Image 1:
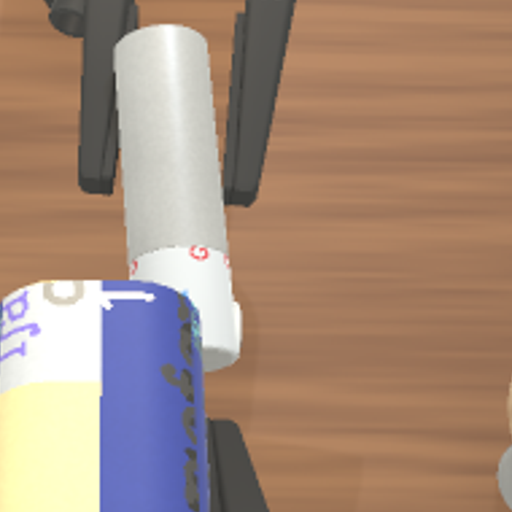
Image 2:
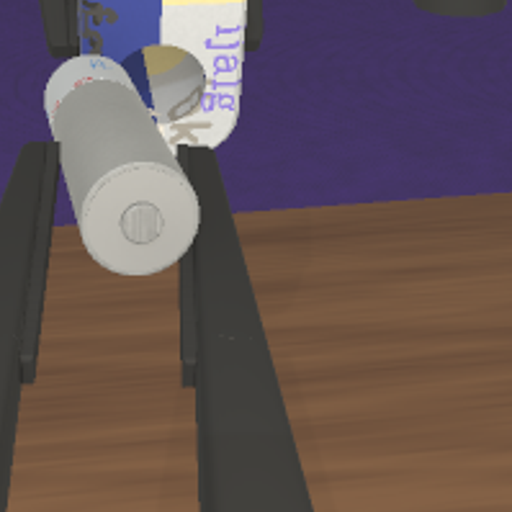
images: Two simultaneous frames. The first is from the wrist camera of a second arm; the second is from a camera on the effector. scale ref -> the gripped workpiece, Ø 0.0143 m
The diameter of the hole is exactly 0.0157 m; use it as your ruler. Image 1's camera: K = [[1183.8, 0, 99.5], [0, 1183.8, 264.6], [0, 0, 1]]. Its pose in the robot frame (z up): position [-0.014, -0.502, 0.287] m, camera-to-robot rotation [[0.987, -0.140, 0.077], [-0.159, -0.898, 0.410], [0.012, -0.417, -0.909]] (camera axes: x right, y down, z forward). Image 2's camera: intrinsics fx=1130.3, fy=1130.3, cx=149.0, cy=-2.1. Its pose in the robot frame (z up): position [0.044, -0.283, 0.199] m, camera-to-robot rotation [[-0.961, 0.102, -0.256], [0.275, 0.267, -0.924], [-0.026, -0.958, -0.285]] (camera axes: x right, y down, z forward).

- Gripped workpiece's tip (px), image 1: (187, 362)
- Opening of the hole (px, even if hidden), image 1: (104, 379)
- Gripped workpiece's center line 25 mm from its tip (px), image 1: (173, 197)
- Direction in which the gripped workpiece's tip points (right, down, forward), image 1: [0.06, 0.94, -0.35]
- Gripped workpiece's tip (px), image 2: (88, 97)
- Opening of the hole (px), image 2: (158, 85)
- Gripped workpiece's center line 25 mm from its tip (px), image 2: (110, 149)
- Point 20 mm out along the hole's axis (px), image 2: (174, 160)
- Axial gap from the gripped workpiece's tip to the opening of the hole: 2.6 mm
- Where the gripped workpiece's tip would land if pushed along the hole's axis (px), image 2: (87, 88)
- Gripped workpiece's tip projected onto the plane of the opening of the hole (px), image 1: (187, 379)

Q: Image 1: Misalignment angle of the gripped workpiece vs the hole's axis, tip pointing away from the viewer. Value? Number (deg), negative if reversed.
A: 17

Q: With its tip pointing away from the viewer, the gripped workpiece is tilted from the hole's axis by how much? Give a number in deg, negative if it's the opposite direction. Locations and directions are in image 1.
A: 17

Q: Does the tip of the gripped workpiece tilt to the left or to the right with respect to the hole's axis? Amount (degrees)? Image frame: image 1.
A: 3 degrees right

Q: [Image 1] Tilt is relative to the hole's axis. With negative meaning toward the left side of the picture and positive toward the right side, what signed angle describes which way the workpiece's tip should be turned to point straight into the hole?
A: -3°

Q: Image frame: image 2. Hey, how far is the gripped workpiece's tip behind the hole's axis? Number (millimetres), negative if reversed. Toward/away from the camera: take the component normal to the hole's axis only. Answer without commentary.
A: -1.8
